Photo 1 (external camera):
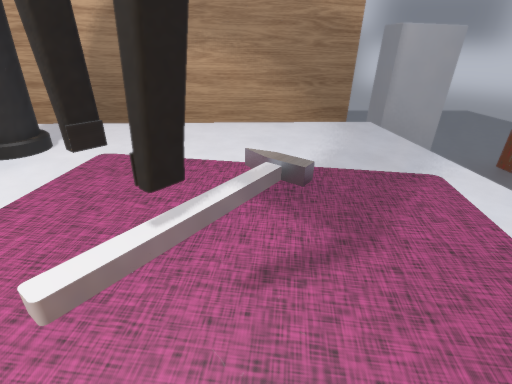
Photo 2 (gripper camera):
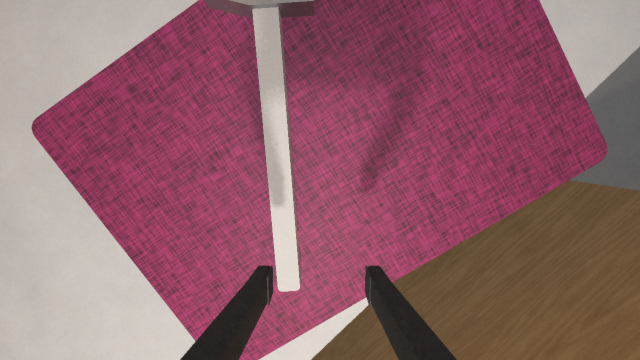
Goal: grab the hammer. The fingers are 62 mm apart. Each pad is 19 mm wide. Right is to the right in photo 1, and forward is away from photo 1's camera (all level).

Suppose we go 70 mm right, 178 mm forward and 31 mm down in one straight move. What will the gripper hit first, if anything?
Nothing
